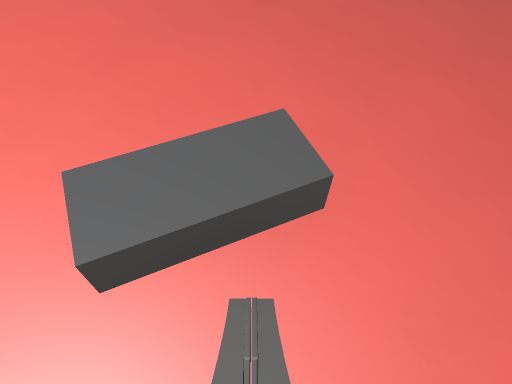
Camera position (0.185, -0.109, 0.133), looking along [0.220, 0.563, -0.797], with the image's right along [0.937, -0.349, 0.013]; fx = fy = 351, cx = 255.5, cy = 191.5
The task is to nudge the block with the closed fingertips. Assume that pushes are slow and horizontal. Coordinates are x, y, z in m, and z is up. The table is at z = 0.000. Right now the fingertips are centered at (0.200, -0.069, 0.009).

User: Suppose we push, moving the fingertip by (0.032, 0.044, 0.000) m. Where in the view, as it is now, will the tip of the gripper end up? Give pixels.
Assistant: (284, 191)

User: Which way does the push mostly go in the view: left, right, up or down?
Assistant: up

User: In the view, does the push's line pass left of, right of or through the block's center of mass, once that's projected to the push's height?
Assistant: Right of it

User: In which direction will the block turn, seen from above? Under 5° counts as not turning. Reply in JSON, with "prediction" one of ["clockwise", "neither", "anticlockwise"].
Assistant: {"prediction": "anticlockwise"}

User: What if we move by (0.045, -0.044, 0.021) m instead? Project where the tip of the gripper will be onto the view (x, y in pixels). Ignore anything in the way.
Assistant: (466, 378)

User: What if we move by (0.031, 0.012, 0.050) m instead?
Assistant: (341, 169)

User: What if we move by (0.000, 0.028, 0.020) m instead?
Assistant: (224, 214)
